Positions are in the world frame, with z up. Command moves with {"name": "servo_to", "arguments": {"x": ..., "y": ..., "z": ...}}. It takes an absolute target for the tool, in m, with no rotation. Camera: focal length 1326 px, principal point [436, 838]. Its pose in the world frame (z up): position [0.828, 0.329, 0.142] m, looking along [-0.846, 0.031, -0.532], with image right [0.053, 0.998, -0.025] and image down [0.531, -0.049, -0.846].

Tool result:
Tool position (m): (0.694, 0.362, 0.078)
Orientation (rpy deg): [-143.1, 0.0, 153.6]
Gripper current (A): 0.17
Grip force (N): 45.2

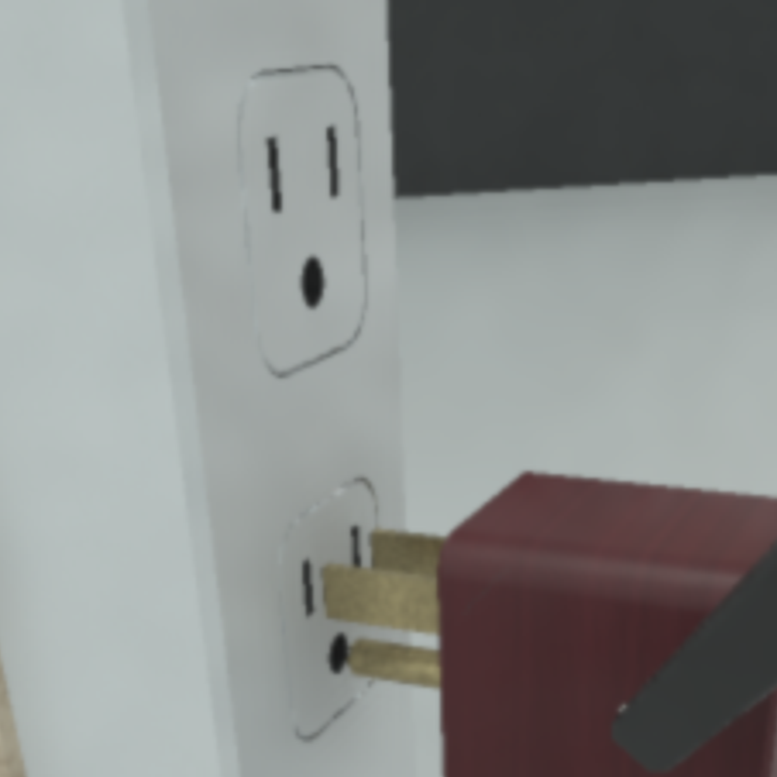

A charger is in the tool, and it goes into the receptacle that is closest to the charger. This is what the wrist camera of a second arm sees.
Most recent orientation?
[-143.1, 0.0, 153.6]

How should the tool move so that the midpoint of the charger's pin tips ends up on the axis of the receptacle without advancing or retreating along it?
{"name": "servo_to", "arguments": {"x": 0.694, "y": 0.362, "z": 0.078}}
